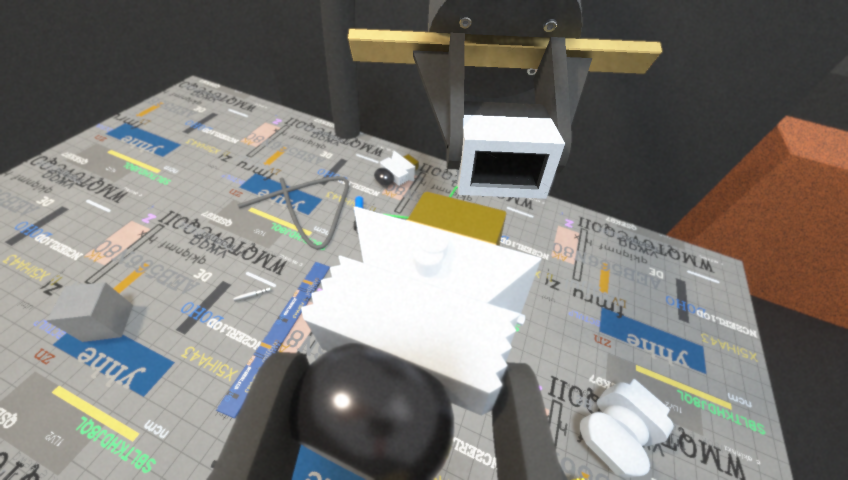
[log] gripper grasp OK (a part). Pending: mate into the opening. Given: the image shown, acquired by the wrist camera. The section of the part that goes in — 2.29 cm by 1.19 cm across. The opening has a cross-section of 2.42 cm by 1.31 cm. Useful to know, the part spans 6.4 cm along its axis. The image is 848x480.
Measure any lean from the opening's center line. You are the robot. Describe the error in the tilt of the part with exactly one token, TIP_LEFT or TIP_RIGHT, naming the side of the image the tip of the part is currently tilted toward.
TIP_RIGHT
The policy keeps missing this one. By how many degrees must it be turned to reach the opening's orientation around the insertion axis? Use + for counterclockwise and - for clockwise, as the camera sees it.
-2.3°
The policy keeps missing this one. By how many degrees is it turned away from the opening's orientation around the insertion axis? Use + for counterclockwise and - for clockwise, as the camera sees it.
2.3°
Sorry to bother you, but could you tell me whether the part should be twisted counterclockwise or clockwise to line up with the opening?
Clockwise
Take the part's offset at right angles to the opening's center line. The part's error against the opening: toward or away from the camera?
Toward
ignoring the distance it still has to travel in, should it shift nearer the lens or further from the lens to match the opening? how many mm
further from the lens, 11.5 mm
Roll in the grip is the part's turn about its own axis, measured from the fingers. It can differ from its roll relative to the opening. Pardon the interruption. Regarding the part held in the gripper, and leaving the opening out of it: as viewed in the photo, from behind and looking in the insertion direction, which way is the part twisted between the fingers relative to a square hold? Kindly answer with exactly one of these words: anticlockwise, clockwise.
anticlockwise
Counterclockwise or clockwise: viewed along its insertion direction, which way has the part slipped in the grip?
It has slipped counterclockwise in the grip.
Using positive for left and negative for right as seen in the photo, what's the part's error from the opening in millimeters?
+16.0 mm
